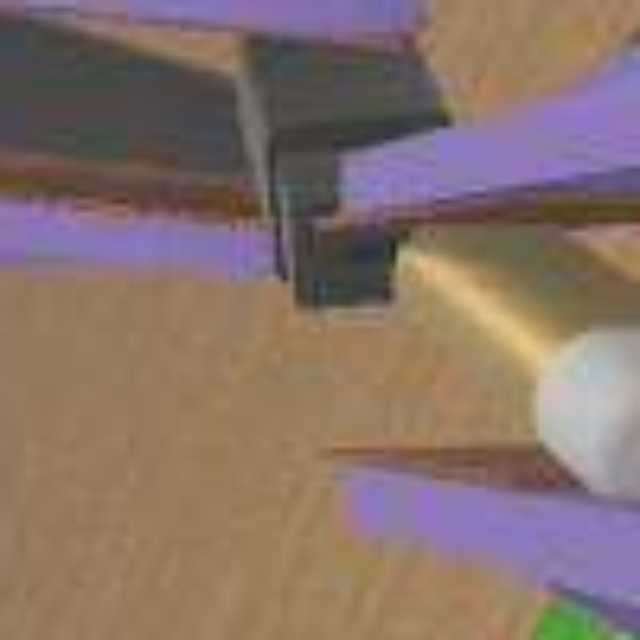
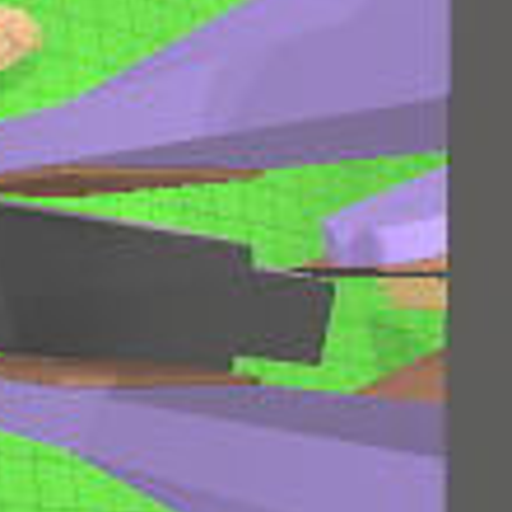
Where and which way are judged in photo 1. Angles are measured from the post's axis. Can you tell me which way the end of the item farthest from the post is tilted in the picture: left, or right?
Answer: Right
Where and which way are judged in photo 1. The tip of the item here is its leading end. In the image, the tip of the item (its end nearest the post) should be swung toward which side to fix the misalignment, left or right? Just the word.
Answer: right
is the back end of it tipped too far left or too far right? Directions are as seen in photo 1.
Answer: right
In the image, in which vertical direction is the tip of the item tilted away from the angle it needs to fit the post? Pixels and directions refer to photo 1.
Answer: Down
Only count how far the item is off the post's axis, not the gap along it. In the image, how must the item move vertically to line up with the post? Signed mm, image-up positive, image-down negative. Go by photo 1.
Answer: +4 mm
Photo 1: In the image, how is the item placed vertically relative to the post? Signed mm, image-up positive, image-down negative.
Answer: -4 mm
